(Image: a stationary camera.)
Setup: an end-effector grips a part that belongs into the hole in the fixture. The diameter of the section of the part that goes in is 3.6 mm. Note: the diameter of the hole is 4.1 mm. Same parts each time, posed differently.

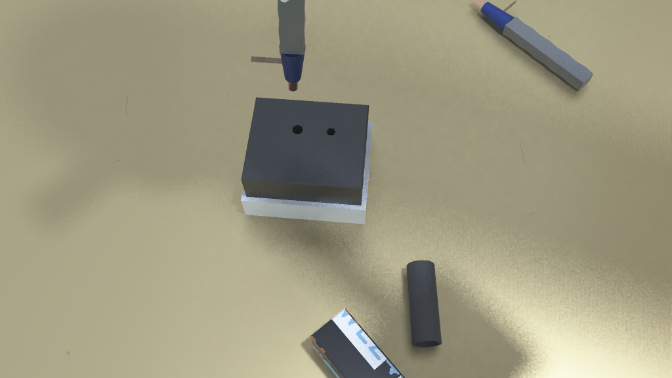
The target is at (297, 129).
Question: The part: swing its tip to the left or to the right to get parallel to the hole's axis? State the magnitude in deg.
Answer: 4° right
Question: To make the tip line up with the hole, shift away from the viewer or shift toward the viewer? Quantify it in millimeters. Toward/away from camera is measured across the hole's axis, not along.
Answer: 1.2 mm away
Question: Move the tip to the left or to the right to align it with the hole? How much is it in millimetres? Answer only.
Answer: 0.2 mm left
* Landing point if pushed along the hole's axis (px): (298, 131)
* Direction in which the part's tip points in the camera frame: [-0.05, 0.46, 0.89]

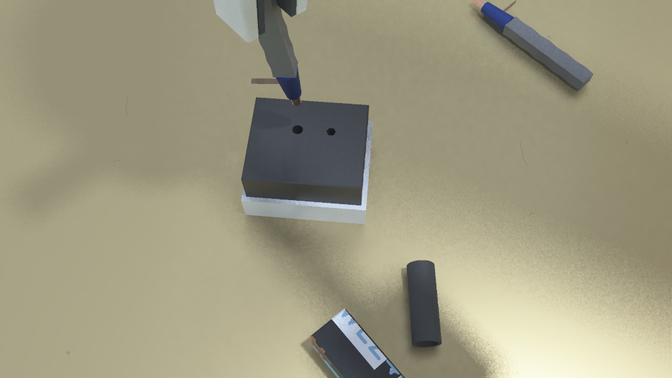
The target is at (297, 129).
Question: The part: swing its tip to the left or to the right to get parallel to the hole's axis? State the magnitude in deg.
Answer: 6° left
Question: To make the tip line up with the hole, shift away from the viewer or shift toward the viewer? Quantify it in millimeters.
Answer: 1.0 mm toward
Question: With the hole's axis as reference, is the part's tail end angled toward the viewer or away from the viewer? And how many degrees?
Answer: 5° toward
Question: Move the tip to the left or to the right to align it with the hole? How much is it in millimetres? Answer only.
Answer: 1.0 mm left
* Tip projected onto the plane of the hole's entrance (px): (299, 127)
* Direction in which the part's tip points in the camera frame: [0.12, 0.37, 0.92]

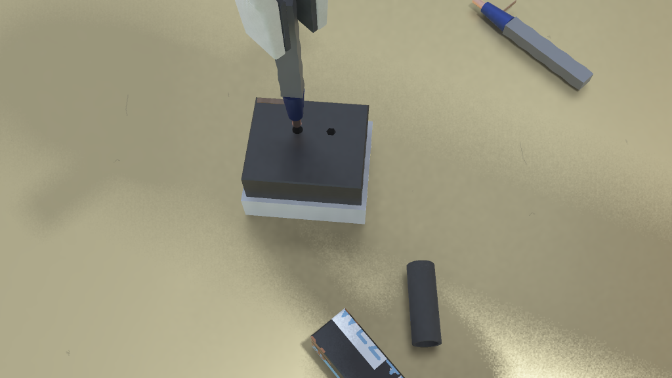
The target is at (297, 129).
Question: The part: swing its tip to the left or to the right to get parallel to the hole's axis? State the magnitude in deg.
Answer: 0°
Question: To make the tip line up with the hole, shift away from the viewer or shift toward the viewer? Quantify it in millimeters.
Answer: 0.0 mm
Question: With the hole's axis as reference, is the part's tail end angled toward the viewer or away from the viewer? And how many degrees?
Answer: 0°
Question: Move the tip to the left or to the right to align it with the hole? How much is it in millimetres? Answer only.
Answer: 0.0 mm
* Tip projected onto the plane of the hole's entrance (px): (297, 129)
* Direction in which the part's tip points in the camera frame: [0.01, 0.46, 0.89]

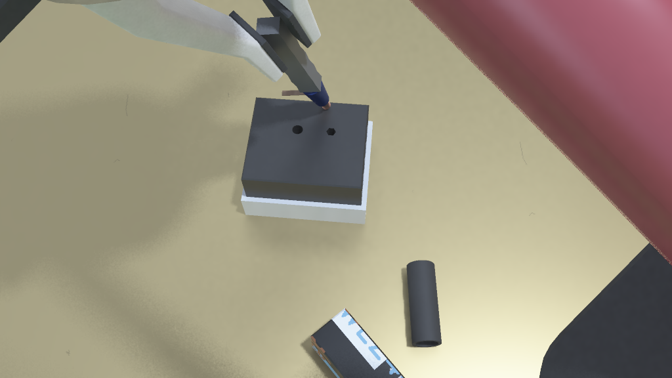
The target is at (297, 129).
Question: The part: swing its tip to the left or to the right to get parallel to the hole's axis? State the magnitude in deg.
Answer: 15° left
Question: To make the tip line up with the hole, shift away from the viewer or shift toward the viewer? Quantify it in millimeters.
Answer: 9.3 mm toward
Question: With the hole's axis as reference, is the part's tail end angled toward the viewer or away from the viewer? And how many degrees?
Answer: 12° toward
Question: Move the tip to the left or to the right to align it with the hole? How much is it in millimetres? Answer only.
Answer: 12.1 mm left
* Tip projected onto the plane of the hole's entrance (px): (326, 107)
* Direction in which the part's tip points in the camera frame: [0.24, 0.23, 0.94]

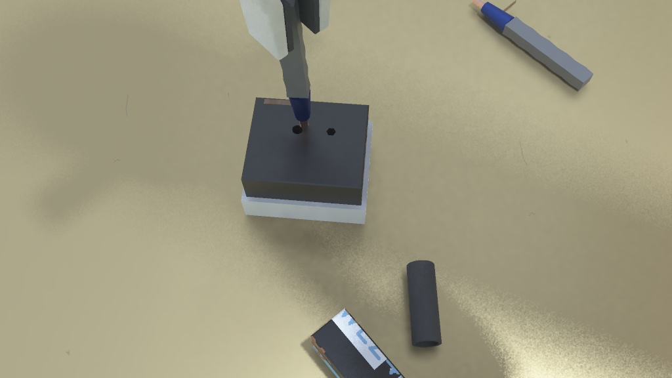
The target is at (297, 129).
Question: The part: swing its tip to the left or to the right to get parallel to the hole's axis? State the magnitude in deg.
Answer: 2° left
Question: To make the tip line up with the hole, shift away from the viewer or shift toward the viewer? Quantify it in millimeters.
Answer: 0.8 mm toward
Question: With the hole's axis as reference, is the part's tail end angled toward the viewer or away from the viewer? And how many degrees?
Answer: 1° away
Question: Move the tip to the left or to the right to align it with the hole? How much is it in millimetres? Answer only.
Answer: 2.8 mm left
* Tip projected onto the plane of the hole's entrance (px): (304, 126)
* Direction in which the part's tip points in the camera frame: [0.05, 0.46, 0.88]

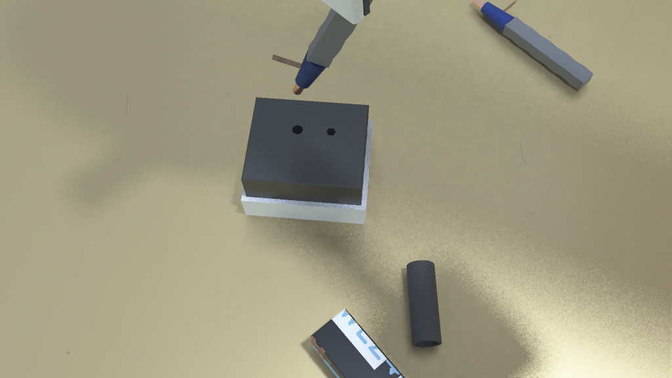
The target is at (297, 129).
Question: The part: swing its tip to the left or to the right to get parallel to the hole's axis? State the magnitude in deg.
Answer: 22° right
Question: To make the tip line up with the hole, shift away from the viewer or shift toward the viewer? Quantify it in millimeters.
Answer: 1.6 mm toward
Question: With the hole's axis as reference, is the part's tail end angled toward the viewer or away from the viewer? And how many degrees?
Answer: 6° toward
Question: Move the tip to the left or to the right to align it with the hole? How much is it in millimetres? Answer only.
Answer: 1.5 mm left
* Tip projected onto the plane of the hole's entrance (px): (300, 125)
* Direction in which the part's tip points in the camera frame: [-0.38, 0.38, 0.84]

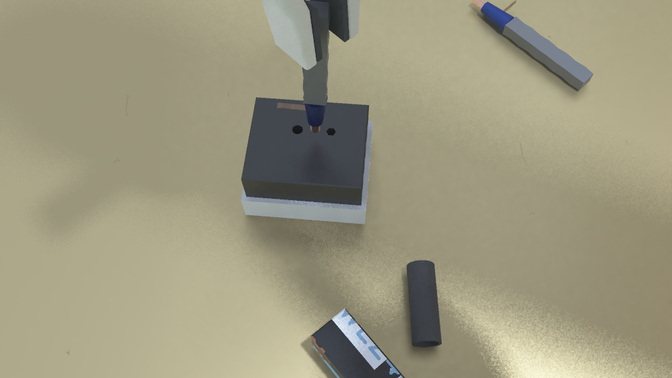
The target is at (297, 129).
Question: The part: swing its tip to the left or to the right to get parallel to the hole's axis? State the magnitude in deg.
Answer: 2° right
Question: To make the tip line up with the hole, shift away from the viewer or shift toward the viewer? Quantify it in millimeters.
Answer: 5.4 mm away
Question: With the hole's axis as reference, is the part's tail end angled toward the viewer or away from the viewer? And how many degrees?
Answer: 3° toward
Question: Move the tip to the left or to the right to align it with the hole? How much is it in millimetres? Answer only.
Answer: 6.8 mm left
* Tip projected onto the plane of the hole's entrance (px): (316, 139)
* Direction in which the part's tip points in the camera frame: [-0.03, 0.42, 0.91]

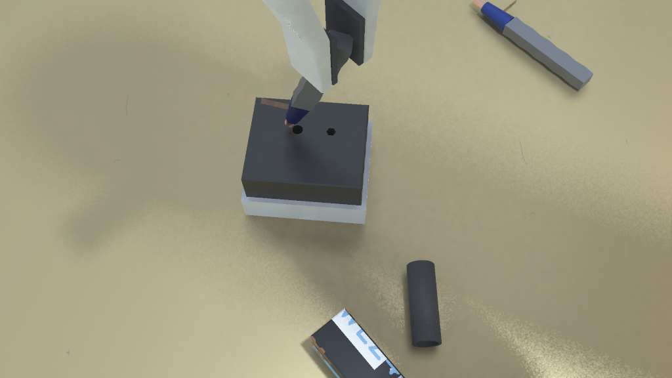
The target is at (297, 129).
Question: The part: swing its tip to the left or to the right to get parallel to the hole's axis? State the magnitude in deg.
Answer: 16° right
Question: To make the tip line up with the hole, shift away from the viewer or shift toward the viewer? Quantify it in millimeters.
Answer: 1.3 mm toward
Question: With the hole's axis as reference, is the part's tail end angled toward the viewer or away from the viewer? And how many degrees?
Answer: 14° toward
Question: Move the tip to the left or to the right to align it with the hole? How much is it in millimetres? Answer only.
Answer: 3.0 mm right
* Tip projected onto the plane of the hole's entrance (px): (289, 127)
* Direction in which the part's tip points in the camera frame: [-0.29, 0.26, 0.92]
